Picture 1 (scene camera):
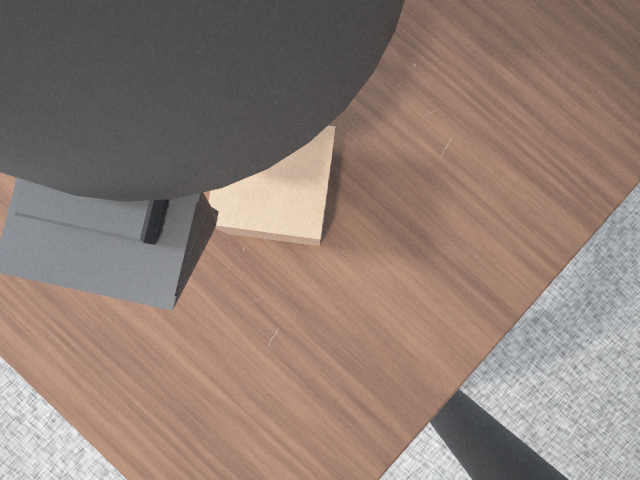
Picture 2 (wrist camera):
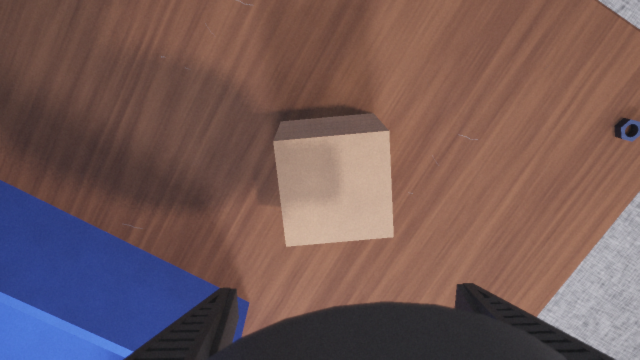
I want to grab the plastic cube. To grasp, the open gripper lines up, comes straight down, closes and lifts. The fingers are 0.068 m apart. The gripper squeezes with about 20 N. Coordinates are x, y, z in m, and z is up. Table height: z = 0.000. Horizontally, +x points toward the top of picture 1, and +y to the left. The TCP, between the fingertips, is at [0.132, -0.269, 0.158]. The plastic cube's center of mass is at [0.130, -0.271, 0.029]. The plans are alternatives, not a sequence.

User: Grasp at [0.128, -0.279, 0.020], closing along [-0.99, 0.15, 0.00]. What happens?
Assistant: It's held firmly, and lifts cleanly.

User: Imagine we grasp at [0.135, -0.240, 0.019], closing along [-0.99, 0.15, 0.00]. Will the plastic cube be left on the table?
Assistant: No.

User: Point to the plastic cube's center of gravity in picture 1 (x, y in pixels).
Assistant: [276, 185]

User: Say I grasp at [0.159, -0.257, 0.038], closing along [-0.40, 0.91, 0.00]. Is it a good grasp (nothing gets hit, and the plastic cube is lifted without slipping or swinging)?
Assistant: No

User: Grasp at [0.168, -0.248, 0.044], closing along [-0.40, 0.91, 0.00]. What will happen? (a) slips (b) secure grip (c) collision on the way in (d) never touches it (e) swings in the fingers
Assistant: a

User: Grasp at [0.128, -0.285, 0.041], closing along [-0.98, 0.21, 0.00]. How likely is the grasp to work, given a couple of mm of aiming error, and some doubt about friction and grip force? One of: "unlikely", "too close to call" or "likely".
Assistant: likely

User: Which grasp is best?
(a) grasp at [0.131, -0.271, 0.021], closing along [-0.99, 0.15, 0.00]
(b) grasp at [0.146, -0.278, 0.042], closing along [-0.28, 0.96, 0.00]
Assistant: (a)

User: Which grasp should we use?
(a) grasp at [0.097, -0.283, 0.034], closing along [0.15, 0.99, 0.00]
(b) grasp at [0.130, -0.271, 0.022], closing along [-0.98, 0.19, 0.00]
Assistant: (b)

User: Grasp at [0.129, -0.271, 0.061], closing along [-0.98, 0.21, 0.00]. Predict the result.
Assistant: The fingers miss it, and close on air.

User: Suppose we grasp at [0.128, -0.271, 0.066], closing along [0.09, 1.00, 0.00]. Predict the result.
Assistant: The fingers miss it, and close on air.

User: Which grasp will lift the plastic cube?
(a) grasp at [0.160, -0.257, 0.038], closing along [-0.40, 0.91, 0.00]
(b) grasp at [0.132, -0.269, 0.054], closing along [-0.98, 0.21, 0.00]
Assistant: (b)

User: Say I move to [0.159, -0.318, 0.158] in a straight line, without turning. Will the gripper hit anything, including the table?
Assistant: No.

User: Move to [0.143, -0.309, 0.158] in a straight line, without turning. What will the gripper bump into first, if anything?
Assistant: Nothing
